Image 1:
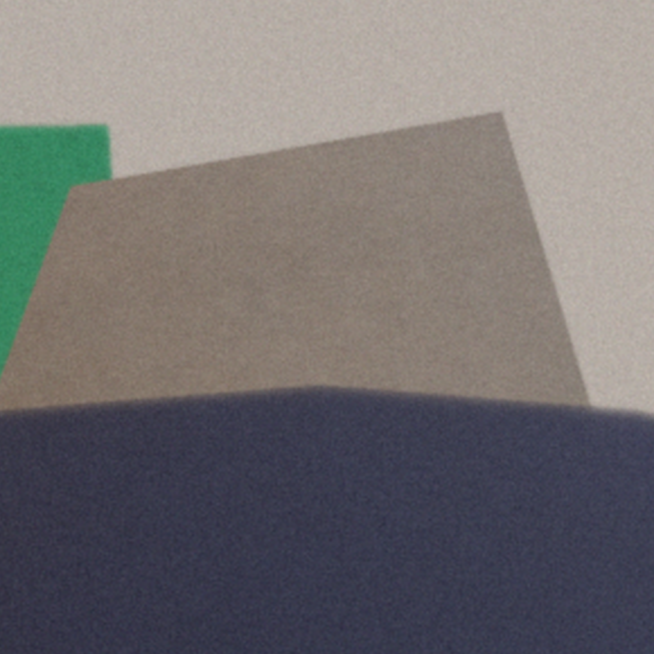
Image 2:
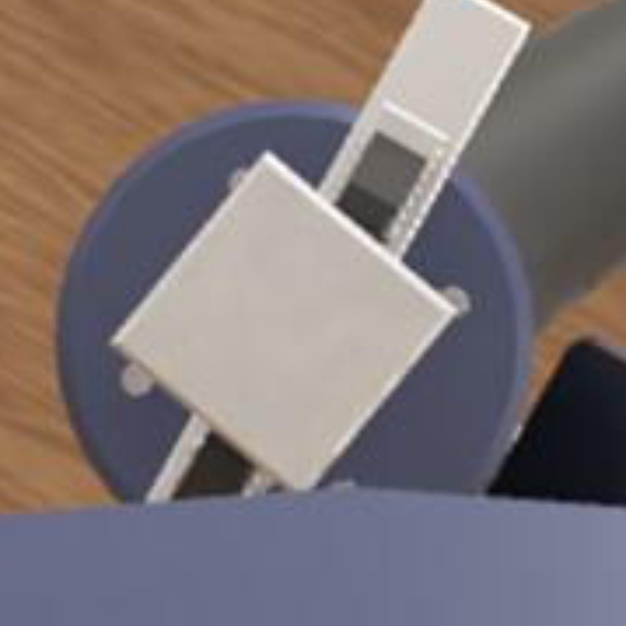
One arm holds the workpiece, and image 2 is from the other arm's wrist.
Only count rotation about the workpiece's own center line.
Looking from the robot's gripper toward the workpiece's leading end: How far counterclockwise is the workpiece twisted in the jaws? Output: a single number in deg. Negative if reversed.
10

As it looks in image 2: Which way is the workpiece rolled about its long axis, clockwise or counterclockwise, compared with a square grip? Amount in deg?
10° clockwise
